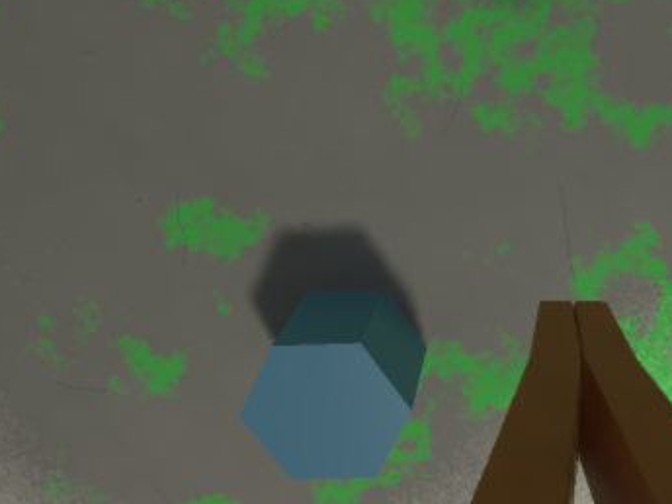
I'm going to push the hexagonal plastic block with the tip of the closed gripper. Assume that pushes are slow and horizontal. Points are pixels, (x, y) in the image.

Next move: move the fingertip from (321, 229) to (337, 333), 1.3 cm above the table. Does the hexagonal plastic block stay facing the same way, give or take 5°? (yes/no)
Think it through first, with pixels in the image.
In the image, it goes mostly down.
The center of mass is at (340, 379). Projected to the push's height, it's at (344, 369).
The push's line passes through the center of mass.
Pushing down, through the center of mass, slides it with almost no turn.
Answer: yes
